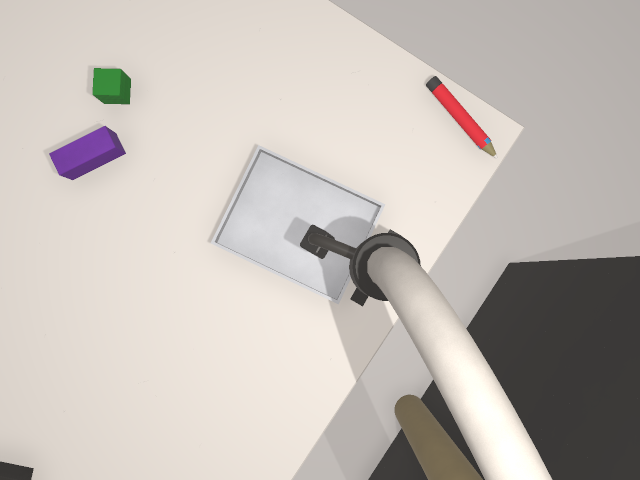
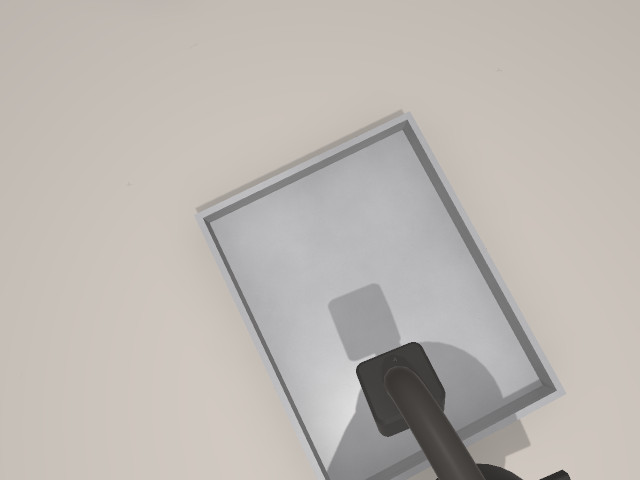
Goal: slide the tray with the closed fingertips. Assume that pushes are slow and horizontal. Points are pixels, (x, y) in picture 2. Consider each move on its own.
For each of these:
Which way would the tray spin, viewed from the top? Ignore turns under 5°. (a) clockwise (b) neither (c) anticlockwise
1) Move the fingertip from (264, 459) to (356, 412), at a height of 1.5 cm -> c
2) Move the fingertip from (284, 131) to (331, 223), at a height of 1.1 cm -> b
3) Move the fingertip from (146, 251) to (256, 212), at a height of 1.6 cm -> a
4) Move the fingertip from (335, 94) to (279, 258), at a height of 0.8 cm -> c
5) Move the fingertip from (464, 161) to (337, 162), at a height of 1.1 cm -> c
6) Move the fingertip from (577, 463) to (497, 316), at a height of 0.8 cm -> c
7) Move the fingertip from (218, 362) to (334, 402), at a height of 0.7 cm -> c
